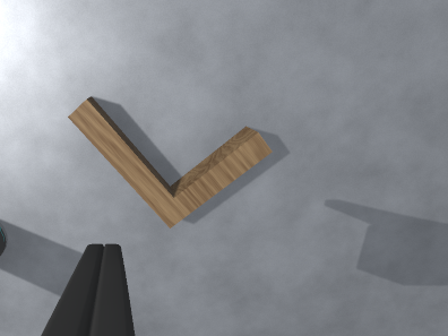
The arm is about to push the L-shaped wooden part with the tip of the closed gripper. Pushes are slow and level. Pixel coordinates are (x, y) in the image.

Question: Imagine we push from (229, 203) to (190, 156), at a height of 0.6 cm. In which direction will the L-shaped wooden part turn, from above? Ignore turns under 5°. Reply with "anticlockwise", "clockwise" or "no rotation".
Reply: anticlockwise
